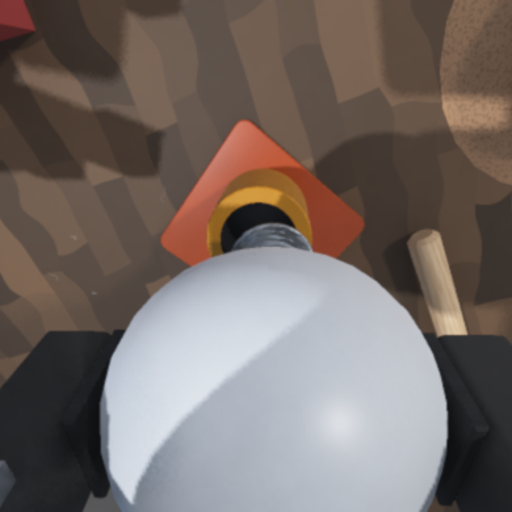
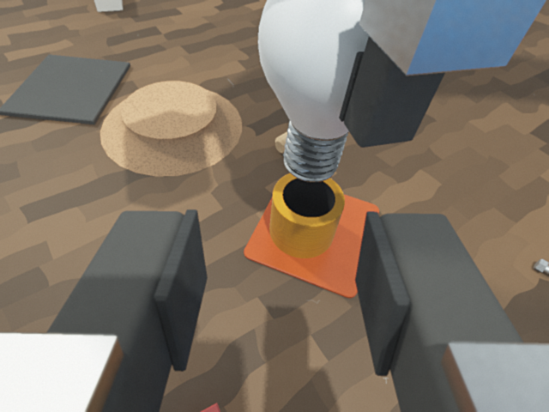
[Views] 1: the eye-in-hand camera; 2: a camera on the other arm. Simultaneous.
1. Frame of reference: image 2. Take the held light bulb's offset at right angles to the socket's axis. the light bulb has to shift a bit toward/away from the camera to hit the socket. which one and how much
toward, 4.3 mm
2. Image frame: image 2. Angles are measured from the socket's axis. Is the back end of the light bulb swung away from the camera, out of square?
Yes
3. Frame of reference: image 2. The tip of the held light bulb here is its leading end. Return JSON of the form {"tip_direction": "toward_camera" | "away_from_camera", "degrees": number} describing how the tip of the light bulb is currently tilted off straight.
{"tip_direction": "toward_camera", "degrees": 2}
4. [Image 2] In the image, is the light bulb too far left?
Yes
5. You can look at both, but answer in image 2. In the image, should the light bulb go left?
No
